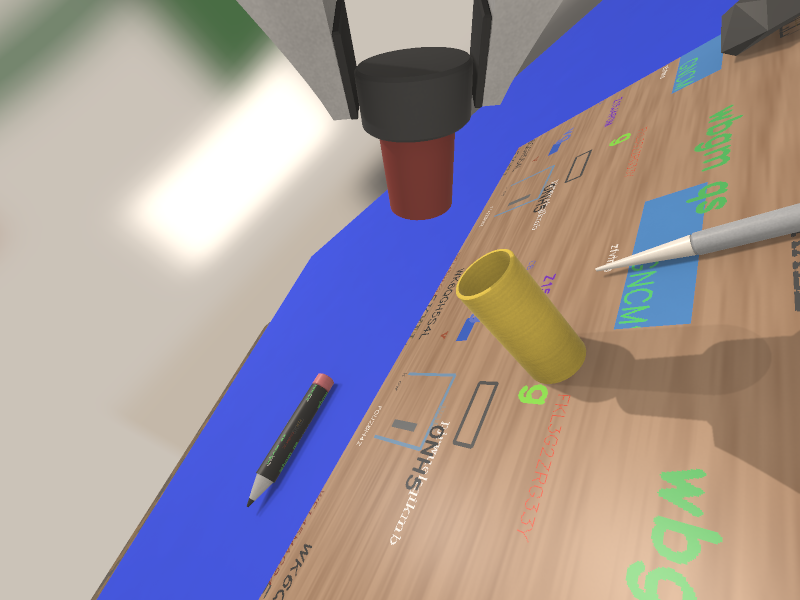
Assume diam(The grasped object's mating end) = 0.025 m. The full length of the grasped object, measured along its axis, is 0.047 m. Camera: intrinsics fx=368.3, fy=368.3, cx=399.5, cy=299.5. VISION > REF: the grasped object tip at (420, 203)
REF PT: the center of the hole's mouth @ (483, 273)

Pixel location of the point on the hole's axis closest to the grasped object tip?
(422, 201)

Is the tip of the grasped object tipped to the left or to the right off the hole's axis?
left

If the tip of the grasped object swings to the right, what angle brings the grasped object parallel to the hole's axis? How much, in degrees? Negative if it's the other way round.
32

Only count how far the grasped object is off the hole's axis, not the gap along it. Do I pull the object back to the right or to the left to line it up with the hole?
right

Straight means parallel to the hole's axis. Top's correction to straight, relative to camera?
23° away from the camera.

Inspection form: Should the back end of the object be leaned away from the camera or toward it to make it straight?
The back end should be leaned 23° away from the camera.

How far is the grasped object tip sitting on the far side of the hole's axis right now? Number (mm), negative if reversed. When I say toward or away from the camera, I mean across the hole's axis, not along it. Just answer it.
-1

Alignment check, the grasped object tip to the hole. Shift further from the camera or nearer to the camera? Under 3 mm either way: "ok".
ok

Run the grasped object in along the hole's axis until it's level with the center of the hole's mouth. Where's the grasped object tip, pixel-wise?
(482, 274)

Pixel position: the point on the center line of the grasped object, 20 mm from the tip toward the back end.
(417, 151)
